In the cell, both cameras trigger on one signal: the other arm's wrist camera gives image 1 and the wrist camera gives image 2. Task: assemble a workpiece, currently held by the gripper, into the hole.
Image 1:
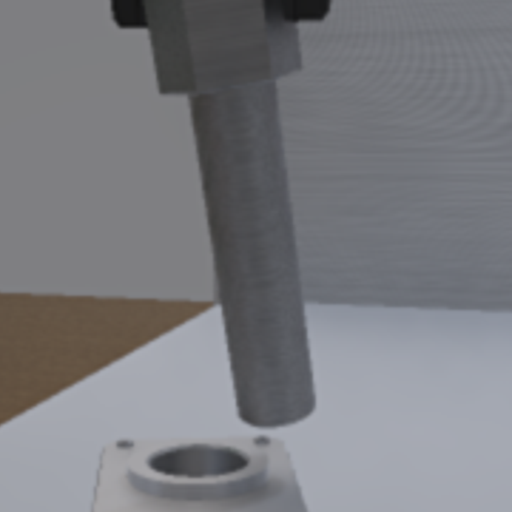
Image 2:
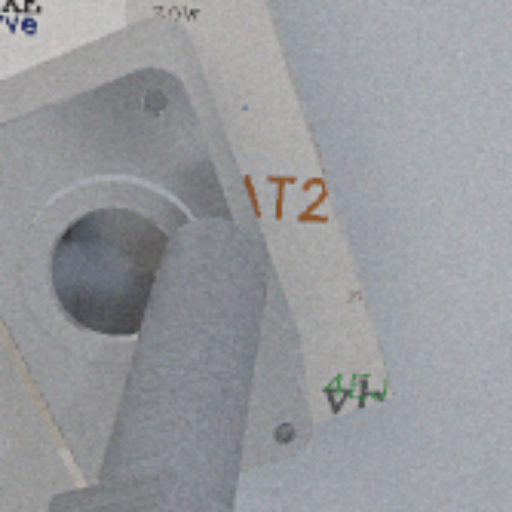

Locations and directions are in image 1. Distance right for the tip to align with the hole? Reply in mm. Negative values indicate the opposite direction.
-17.9

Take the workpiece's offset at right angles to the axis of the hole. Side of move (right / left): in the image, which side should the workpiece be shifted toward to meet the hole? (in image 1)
Left

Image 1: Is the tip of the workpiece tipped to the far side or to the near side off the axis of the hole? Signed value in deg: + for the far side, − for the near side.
5

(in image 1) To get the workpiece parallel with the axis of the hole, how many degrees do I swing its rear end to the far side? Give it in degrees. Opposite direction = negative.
5

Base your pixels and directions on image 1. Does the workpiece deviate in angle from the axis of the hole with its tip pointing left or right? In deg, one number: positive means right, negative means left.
8

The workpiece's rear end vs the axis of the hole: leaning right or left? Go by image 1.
Left
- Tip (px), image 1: (277, 414)
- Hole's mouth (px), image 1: (197, 460)
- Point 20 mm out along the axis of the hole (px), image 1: (196, 373)
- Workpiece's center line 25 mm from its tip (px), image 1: (262, 306)
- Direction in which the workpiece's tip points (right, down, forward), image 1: [0.17, 0.90, 0.40]
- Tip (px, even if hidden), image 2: (215, 265)
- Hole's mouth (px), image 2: (116, 276)
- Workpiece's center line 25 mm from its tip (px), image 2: (197, 350)
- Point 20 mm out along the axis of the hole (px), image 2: (107, 325)
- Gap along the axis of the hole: 10.3 mm
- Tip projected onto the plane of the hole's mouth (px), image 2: (215, 242)
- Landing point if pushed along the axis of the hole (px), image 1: (277, 458)

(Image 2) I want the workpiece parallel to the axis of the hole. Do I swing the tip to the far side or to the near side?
Far side

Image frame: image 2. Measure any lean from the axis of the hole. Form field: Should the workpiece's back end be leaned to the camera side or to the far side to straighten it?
The back end should be leaned 8° to the camera side.
